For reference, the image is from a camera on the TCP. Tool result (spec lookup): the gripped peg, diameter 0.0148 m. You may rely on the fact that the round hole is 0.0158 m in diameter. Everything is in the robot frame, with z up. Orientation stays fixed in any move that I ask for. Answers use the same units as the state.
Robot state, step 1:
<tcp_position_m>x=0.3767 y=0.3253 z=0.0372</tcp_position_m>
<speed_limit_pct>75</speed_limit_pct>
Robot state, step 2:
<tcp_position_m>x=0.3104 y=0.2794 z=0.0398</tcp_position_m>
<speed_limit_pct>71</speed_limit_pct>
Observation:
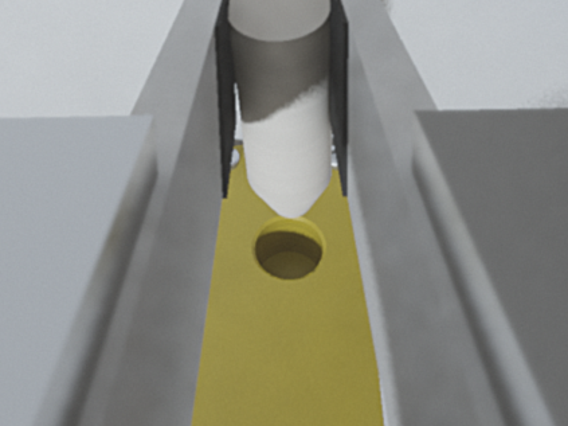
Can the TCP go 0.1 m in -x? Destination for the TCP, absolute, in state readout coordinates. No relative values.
x=0.2104 y=0.2794 z=0.0398
